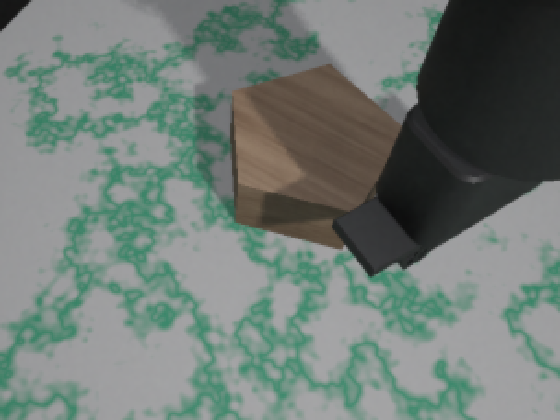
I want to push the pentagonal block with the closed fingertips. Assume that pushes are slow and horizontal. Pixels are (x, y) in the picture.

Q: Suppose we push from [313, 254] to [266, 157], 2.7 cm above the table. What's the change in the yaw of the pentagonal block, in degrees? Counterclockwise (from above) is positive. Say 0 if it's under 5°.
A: -25
